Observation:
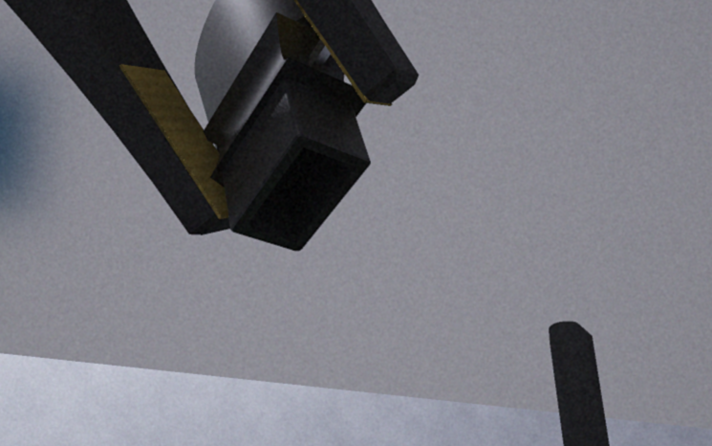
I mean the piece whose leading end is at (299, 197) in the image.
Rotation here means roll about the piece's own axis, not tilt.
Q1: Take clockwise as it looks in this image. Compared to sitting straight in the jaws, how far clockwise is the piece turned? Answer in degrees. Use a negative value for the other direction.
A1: -18
